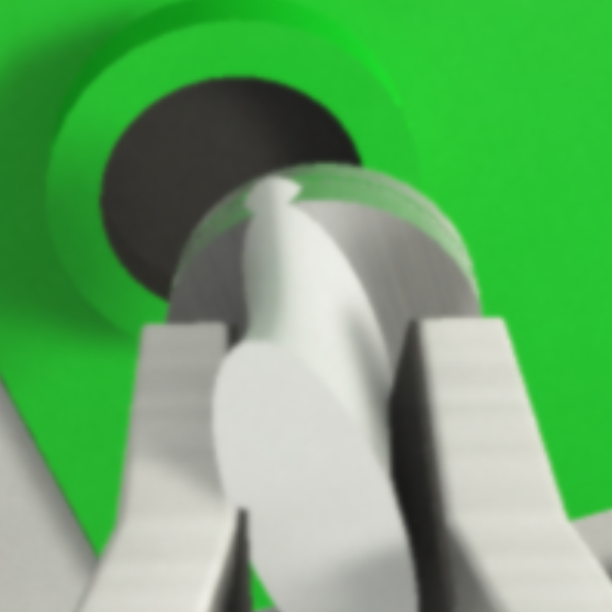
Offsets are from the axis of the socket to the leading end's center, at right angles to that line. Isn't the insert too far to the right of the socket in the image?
Yes

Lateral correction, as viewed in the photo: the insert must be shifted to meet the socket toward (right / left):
Left

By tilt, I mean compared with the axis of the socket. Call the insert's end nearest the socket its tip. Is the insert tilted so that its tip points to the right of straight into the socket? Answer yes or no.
yes

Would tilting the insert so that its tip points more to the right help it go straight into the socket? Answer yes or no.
no

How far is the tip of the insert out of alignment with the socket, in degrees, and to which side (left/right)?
6.0 degrees, right

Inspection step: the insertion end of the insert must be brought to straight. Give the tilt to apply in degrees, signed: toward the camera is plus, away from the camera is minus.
5.1°

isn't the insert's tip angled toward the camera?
no

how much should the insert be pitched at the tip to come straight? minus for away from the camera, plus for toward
+5.1°
